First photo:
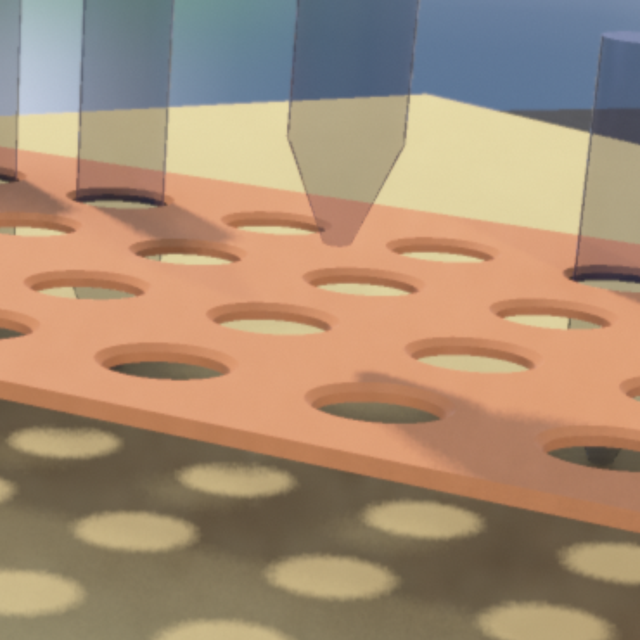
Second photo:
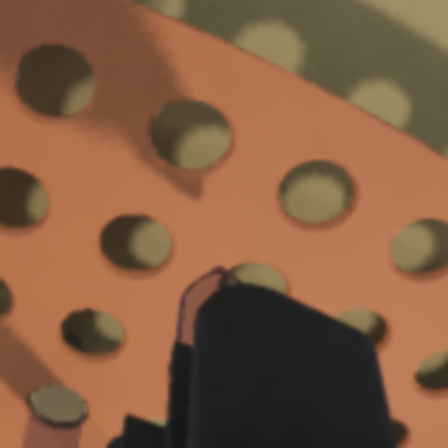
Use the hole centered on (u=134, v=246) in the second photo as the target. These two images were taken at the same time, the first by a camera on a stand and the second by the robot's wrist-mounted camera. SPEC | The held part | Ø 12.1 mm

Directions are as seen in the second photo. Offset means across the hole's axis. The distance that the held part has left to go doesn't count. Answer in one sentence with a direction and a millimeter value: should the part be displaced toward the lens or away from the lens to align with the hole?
It should be displaced 3.9 mm away from the lens.

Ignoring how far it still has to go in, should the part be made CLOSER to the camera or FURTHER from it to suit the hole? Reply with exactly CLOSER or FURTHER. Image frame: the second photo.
FURTHER

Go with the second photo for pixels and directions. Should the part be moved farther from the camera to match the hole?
Yes

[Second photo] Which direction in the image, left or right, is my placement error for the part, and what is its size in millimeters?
Right, 15.1 mm

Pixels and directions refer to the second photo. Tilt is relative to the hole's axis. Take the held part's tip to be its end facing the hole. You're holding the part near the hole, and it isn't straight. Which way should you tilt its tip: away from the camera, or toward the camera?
toward

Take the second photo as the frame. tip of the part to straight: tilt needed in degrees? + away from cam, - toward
-6°
